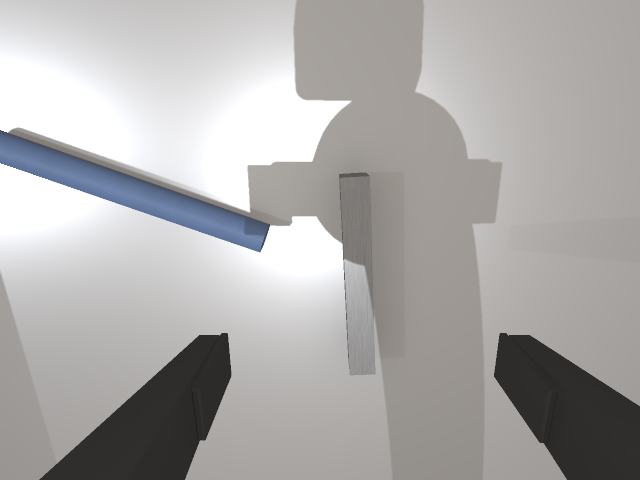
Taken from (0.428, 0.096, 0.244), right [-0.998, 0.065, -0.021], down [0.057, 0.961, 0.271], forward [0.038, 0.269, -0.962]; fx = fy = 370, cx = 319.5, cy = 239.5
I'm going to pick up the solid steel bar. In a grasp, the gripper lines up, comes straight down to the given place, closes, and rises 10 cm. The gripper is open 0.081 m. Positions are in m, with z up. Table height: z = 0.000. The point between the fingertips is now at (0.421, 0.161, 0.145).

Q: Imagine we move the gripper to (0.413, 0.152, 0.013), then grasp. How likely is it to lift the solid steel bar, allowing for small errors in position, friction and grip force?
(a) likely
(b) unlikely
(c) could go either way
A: a
